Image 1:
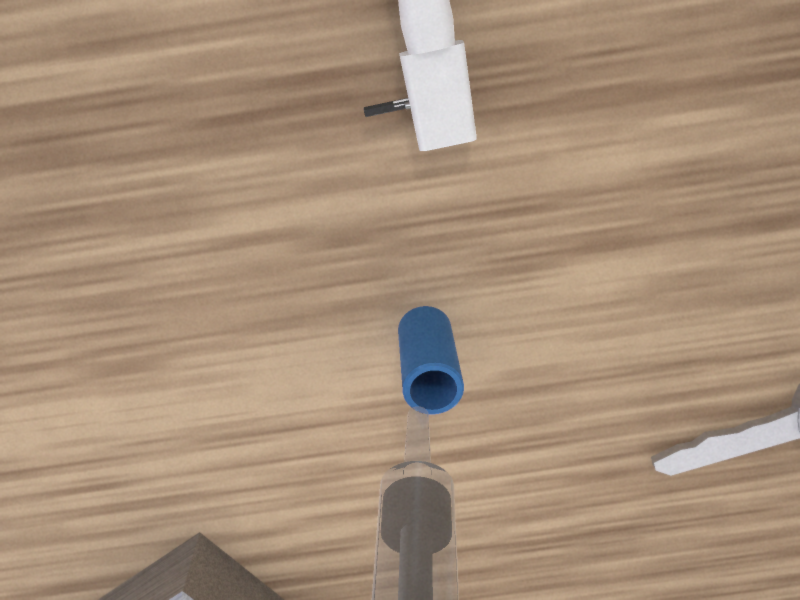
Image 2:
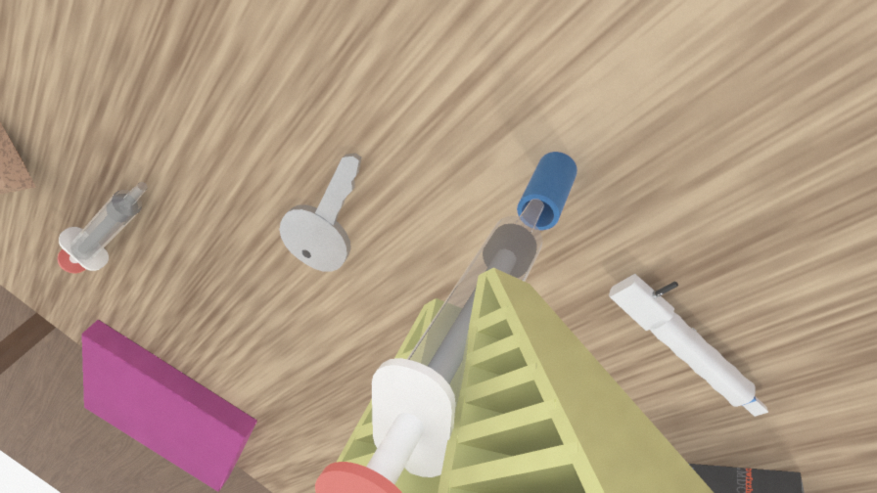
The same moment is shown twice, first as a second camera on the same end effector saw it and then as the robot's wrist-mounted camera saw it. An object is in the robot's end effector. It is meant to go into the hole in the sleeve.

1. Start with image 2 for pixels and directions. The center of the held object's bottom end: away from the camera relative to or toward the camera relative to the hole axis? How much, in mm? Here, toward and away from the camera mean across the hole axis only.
toward, 4 mm

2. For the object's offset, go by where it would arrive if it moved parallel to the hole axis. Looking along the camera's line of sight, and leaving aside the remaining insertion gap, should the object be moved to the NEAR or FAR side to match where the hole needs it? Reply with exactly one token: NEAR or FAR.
FAR

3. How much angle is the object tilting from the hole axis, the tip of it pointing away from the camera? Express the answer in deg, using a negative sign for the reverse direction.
7

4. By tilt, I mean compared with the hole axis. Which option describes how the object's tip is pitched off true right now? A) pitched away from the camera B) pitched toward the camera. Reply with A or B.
A

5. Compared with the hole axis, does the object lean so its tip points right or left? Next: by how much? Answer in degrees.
right, 3 degrees

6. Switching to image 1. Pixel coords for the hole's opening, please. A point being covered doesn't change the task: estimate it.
[433, 390]

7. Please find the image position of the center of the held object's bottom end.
[418, 414]

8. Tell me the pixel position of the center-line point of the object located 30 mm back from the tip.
[415, 561]

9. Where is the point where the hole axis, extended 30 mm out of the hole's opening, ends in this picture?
[451, 513]

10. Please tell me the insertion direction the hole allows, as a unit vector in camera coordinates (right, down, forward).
[-0.04, -0.45, 0.89]

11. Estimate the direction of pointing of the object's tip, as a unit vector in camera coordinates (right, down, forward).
[0.03, -0.54, 0.84]

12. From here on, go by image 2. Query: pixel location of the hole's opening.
[537, 213]

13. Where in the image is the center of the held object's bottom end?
[536, 205]

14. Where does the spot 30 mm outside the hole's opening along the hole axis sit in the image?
[502, 291]

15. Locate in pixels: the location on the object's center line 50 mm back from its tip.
[464, 329]

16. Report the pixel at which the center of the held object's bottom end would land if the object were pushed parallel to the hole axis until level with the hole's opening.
[539, 199]

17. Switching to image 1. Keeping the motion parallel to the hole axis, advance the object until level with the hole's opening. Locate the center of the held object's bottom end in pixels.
[417, 405]
